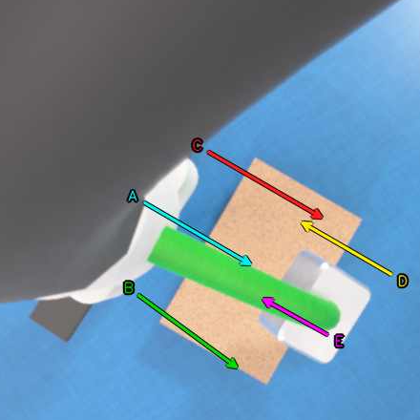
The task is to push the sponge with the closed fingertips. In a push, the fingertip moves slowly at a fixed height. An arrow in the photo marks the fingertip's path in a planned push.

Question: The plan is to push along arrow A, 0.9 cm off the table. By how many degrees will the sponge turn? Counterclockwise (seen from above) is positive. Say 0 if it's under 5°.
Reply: 0

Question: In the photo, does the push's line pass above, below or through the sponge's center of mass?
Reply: Through it

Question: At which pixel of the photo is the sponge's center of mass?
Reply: (261, 270)

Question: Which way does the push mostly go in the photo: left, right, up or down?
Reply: right

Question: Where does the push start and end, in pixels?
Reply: From (144, 202) to (249, 263)
